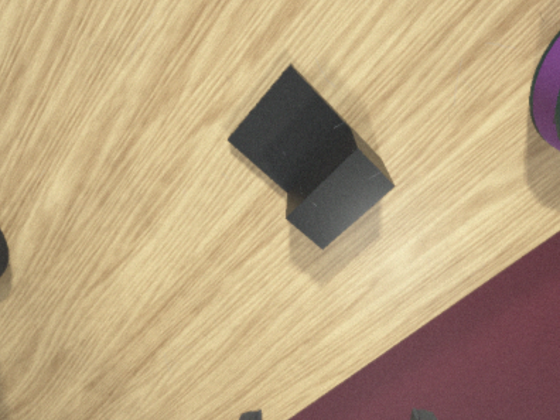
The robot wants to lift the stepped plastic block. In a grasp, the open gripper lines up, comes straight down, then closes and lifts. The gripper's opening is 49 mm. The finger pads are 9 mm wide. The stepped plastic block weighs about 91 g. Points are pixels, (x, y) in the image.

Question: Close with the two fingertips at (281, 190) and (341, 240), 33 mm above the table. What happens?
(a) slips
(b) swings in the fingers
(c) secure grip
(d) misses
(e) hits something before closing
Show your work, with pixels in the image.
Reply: Way in: clear.
The fingers overlap it by 12 mm from their tips.
Width at the pads: 29 mm
Once gripped, the pads press on it head-on.
Weight: about 91 g
Center of mass: (324, 173), 22 mm horizontally from the middle of where it's gripped
The pads can hold that.
Answer: c
